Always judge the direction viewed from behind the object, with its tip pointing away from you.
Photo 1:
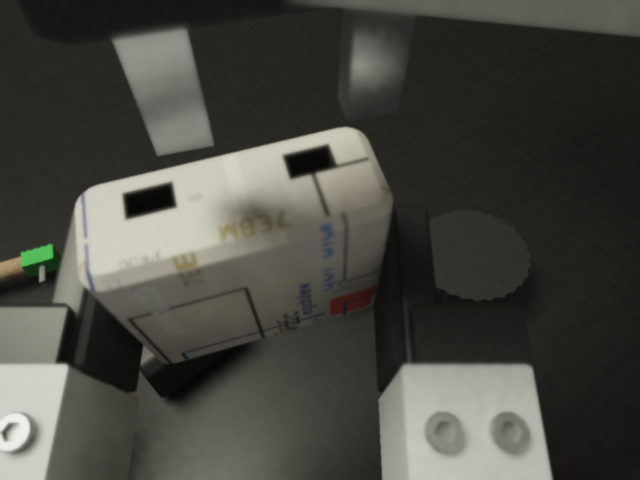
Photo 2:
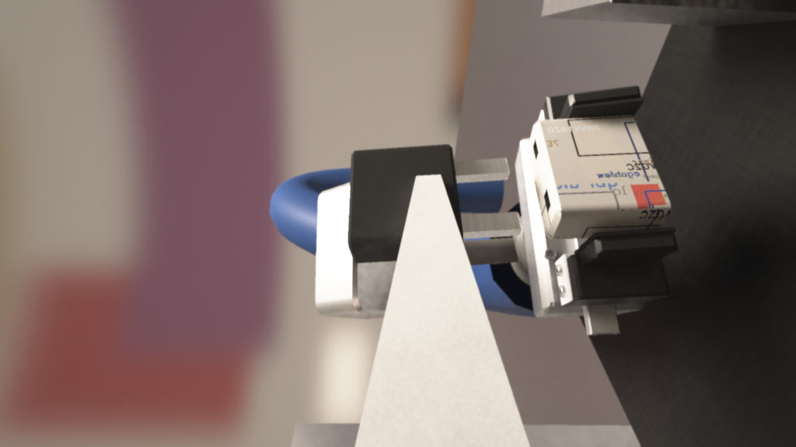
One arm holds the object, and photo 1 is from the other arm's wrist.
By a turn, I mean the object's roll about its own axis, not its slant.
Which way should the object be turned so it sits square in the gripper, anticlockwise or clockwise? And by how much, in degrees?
2° anticlockwise
